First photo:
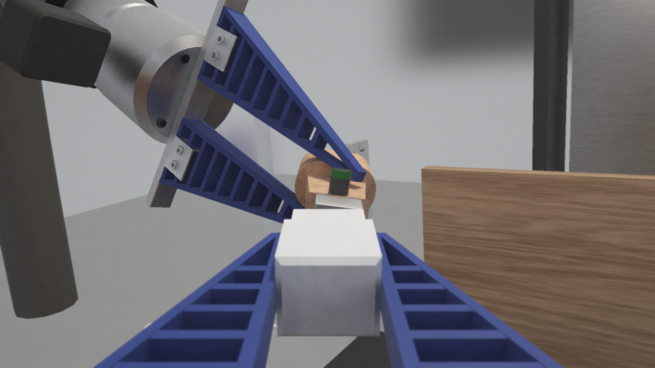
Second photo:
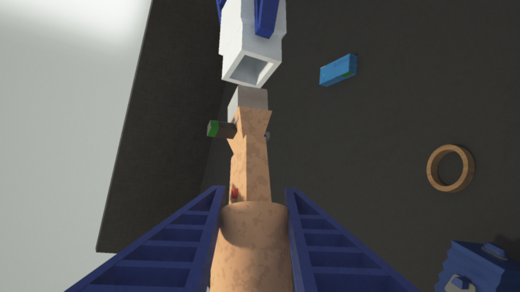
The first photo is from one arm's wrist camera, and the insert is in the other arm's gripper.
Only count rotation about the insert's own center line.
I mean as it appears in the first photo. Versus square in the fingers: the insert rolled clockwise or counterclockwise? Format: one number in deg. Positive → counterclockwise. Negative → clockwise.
17
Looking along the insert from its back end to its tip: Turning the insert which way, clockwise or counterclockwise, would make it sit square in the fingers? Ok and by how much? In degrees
17° counterclockwise
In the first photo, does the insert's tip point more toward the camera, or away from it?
Toward
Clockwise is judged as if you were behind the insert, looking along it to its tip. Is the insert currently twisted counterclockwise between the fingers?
No
